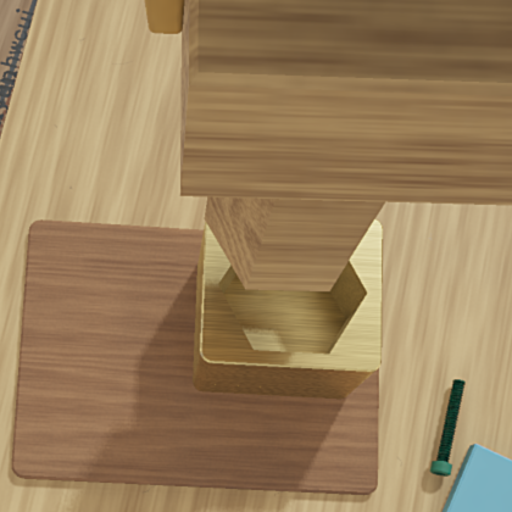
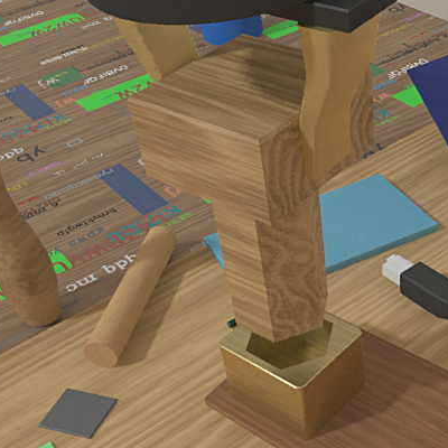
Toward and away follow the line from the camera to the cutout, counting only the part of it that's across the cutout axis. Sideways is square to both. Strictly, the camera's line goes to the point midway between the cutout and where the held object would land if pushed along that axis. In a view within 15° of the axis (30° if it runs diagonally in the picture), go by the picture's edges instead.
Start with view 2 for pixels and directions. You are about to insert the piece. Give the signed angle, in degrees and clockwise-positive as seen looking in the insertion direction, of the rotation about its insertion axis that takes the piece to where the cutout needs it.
+2°
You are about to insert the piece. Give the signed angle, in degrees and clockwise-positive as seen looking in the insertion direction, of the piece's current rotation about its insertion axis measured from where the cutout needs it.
-2°
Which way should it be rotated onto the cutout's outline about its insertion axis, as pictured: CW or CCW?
CW
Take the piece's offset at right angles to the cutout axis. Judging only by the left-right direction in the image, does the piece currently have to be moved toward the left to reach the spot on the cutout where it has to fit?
No
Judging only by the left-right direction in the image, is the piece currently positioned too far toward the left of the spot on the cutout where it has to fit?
Yes
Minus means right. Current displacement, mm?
1.2 mm
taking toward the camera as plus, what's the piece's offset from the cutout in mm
+9.5 mm
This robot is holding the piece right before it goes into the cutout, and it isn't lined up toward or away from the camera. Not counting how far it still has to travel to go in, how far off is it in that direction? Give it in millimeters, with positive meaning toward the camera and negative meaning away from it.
+9.5 mm
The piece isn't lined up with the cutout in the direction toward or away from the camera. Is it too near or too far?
Too near
